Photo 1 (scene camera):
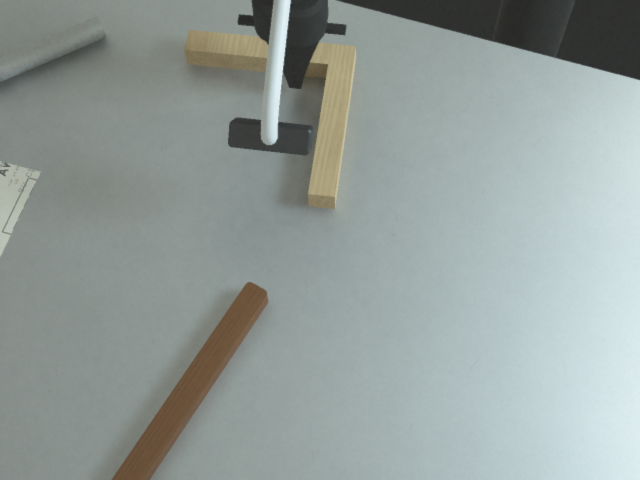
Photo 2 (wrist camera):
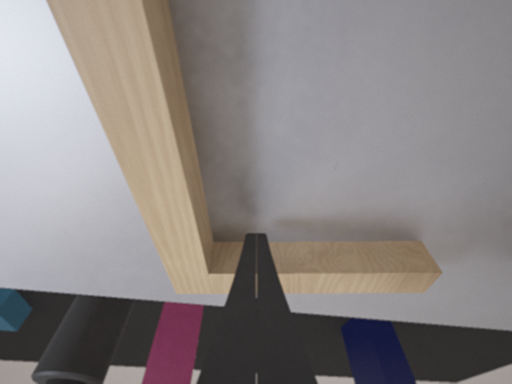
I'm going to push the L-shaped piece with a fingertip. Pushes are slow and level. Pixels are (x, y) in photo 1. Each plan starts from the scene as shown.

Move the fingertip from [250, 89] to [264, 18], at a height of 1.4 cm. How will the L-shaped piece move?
It slides, and turns clockwise by about 20° (seen from above).

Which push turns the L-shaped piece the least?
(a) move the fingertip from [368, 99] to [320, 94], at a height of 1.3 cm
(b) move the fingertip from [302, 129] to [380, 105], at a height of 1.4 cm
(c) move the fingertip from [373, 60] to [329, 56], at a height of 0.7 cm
(a)

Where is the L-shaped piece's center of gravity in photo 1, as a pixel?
[298, 91]

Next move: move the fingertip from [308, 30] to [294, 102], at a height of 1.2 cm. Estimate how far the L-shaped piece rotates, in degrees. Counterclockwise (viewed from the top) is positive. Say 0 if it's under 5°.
0

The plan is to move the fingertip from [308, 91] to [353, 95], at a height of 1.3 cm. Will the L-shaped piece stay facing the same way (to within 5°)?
Yes

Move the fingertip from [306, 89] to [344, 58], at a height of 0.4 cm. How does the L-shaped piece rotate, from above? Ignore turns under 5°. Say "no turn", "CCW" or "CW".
no turn

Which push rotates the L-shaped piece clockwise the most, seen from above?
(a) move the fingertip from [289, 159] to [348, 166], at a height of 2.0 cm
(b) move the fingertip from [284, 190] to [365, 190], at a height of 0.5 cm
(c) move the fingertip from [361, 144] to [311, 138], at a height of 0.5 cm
(c)

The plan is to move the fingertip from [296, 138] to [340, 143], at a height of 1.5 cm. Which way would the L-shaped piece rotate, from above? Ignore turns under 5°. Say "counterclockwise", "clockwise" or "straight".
counterclockwise
